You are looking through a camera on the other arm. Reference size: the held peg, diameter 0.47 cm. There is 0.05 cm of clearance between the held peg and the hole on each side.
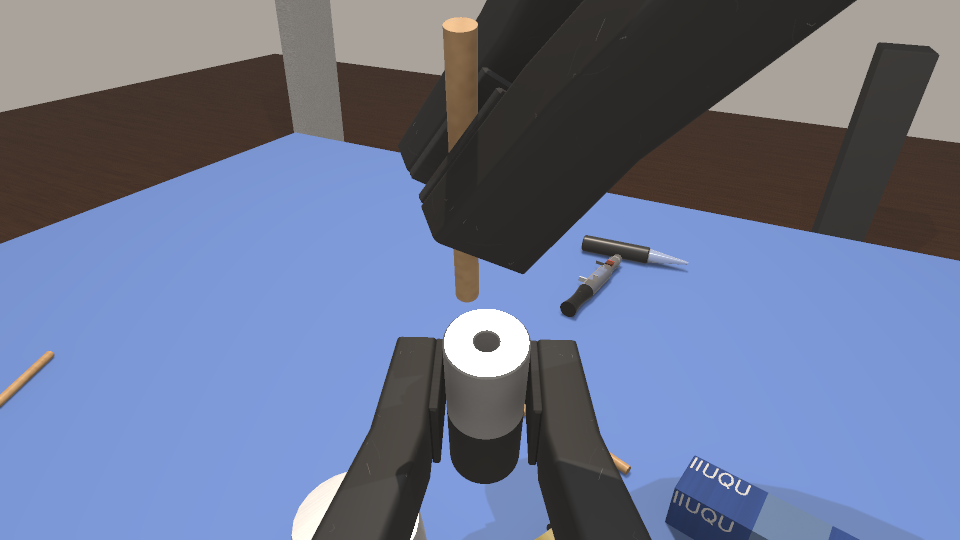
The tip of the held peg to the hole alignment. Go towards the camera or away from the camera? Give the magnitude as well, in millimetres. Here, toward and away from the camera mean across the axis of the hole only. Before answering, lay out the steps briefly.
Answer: Leading end at [467, 293], hole at [486, 341]
Gap along the axis ≈ 17.2 mm
Pushed straight in, it lands at [468, 345]
Its miss has a component of 4.6 px towards the camera
Scale that way ≈ 3.58 px/mm
Offset = 4.6 / 3.58 = 1.3 mm
Final answer: 1.3 mm away
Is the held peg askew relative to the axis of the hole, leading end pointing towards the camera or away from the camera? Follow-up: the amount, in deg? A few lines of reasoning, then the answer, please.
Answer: If it were straight, the held peg would be seen about 42° from end-on
It's seen about 41° from end-on
Its back end leans 42 - 41 = 1° towards the camera, so its leading end points away from the camera
Final answer: 1 degree away
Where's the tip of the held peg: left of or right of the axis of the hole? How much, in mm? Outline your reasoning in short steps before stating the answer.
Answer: Leading end at [467, 293], hole at [486, 341]
Gap along the axis ≈ 17.2 mm
Pushed straight in, it lands at [468, 345]
Its miss has a component of 18.5 px left
Scale that way ≈ 4.48 px/mm
Offset = 18.5 / 4.48 = 4.1 mm
Final answer: 4.1 mm left
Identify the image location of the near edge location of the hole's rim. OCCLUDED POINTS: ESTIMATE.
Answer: [486, 351]
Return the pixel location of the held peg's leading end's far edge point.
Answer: [467, 284]
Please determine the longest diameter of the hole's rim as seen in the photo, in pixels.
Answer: 25
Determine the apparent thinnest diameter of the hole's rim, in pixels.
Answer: 20
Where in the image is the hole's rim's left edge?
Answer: [474, 341]
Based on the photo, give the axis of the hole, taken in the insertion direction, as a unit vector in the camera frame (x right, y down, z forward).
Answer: [0.00, 0.71, 0.71]
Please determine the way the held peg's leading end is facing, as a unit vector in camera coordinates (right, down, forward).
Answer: [0.00, 0.69, 0.73]
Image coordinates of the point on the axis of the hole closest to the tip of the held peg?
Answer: [487, 288]
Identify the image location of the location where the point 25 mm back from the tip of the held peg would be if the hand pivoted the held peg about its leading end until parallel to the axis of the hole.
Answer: [465, 194]
